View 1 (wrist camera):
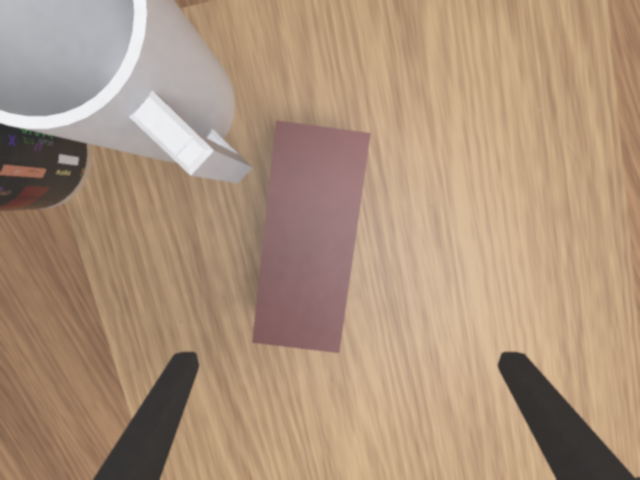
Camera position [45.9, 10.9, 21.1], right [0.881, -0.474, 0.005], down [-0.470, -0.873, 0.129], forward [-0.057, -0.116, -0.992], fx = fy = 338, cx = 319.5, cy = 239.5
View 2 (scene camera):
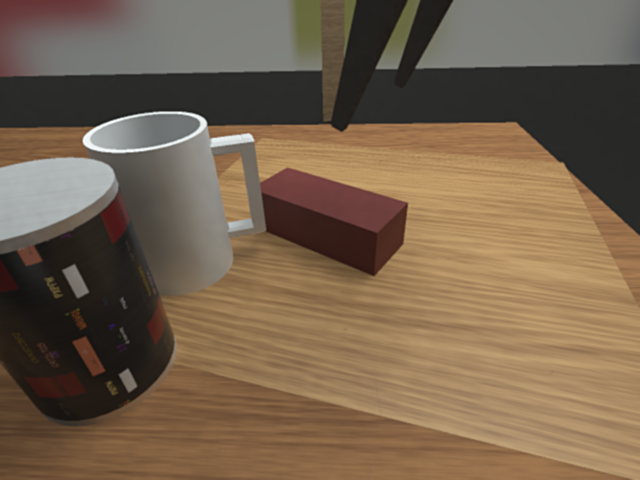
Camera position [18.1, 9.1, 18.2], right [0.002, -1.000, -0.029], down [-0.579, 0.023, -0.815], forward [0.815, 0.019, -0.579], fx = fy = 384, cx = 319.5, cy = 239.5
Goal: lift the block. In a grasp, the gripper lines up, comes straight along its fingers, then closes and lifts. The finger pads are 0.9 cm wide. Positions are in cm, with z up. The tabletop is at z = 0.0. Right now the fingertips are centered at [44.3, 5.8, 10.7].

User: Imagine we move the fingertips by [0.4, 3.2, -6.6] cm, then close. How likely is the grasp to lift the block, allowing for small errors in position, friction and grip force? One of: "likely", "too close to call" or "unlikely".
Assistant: too close to call

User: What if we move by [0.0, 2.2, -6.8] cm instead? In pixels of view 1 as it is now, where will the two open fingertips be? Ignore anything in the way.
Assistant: [222, 261] and [412, 261]
